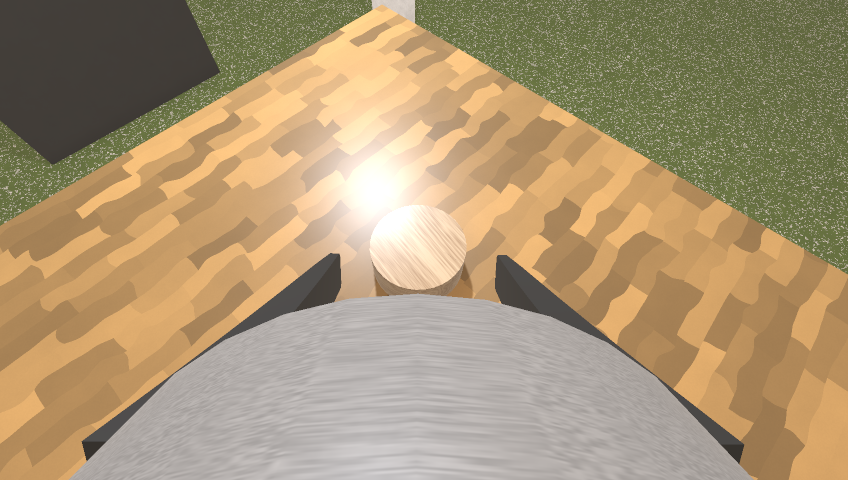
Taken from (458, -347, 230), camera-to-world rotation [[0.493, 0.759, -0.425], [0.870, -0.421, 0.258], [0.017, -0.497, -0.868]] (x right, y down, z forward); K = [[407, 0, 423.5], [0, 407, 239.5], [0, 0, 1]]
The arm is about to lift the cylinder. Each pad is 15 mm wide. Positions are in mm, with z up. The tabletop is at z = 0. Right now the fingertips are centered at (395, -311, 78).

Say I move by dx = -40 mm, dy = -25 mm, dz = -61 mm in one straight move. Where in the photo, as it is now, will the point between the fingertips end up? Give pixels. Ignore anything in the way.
(345, 280)

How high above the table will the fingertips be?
17 mm

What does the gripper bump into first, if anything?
The cylinder

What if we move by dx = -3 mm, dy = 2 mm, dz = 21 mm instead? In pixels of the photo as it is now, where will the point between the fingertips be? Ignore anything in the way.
(419, 235)

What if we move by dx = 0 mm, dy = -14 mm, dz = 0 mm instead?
(387, 285)

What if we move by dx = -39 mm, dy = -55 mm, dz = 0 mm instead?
(257, 254)

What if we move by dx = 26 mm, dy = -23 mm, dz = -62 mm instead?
(402, 383)

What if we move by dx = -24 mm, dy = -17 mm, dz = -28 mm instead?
(362, 271)

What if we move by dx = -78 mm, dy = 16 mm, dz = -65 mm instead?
(380, 207)

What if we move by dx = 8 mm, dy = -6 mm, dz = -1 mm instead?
(413, 293)

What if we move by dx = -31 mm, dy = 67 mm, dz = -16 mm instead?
(500, 180)
